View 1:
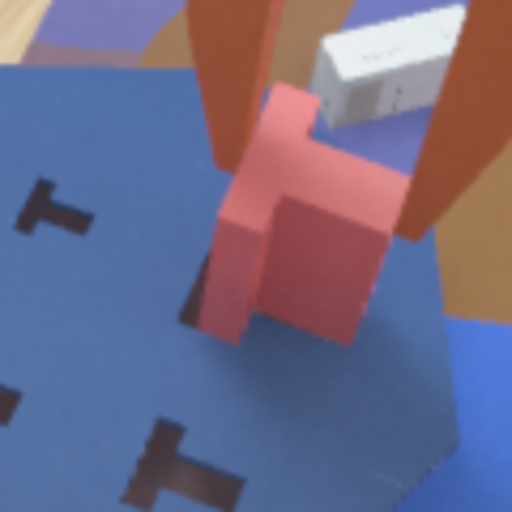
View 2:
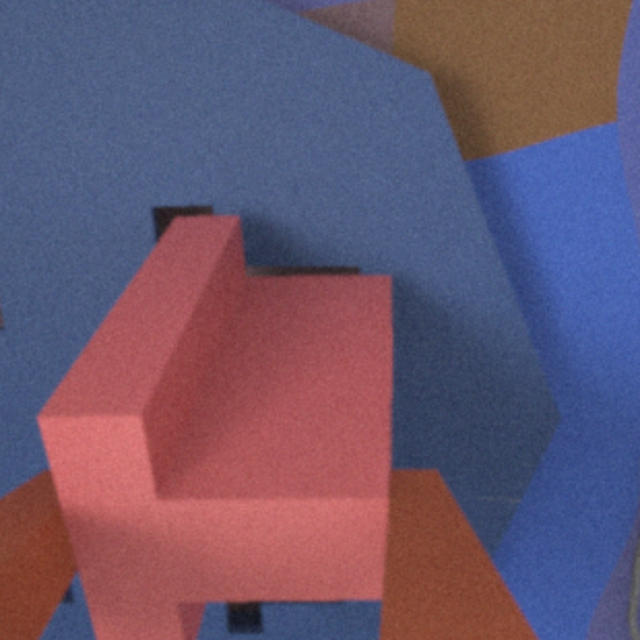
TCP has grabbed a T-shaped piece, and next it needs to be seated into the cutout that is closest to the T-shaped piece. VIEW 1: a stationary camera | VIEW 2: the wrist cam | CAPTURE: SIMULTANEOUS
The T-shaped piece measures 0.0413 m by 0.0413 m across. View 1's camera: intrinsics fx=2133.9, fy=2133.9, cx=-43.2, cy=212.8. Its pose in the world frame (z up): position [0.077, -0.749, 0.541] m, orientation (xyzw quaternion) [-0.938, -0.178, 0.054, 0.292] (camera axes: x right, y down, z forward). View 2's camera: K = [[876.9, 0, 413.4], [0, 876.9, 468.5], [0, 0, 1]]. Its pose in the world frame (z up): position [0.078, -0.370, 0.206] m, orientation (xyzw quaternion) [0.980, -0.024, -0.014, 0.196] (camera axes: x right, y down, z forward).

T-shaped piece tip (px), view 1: (291, 294)
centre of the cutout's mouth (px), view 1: (269, 291)
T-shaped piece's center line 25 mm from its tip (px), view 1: (301, 260)
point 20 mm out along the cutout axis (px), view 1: (277, 252)
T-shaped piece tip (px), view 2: (291, 315)
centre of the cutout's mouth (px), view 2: (262, 308)
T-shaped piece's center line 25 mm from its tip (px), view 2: (277, 369)
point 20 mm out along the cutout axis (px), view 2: (243, 331)
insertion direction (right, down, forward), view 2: [0.02, -0.39, 0.92]
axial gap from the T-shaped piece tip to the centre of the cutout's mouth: 4 mm
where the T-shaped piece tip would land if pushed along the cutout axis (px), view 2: (293, 311)
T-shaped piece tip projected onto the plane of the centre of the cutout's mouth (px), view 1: (290, 301)
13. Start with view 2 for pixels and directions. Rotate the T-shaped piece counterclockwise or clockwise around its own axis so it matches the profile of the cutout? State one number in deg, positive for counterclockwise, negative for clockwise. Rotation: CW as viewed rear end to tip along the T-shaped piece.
1
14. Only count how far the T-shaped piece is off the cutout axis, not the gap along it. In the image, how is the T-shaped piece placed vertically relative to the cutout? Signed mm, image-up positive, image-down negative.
-1 mm
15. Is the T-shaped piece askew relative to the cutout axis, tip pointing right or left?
left
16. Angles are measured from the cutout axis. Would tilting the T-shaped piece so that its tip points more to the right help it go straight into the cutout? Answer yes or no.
yes
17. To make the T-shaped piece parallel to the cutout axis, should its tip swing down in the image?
yes
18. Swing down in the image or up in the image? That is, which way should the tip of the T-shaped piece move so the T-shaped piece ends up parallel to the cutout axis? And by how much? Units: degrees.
10 degrees down
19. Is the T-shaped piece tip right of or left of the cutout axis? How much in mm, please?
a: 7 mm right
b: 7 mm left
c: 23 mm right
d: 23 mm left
a
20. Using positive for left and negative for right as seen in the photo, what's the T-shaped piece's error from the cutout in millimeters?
-7 mm
